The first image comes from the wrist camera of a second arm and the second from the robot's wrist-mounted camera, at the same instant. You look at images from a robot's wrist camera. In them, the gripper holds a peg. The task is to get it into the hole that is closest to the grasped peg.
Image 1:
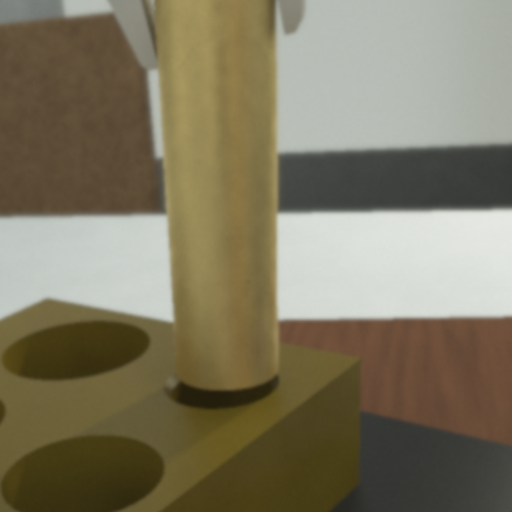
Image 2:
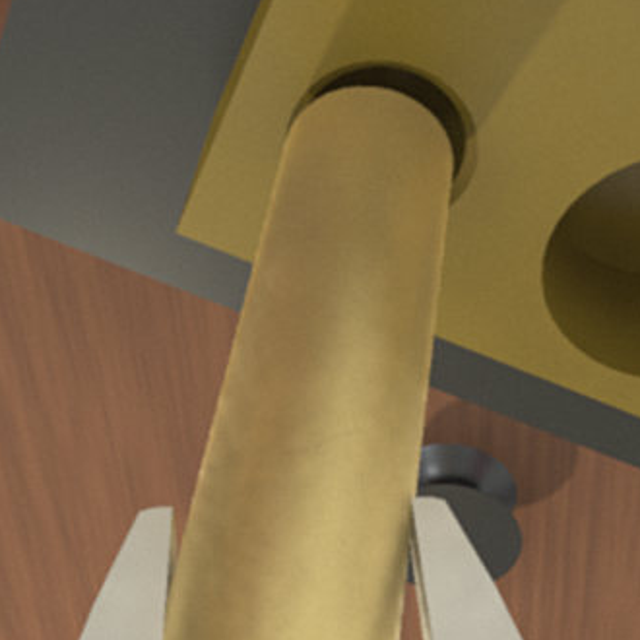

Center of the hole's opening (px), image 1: (221, 383)
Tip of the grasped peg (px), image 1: (226, 370)
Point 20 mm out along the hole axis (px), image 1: (216, 315)
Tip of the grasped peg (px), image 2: (368, 160)
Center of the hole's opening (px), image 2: (381, 148)
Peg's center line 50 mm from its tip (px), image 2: (331, 360)
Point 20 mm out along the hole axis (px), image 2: (371, 214)
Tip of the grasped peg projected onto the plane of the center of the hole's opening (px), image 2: (370, 148)
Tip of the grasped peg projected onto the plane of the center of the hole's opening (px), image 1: (227, 383)
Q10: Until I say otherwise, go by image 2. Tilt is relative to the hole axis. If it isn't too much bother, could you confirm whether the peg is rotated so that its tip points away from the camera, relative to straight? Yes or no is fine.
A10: No
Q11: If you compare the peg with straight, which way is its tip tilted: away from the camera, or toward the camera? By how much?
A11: Toward the camera, 3 degrees
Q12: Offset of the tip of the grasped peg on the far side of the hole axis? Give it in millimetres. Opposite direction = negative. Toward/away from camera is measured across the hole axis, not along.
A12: 0.3
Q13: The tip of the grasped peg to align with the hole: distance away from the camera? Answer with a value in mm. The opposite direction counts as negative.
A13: -0.3
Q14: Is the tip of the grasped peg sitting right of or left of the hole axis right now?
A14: Left
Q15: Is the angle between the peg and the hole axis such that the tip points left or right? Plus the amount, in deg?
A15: Right, 1°
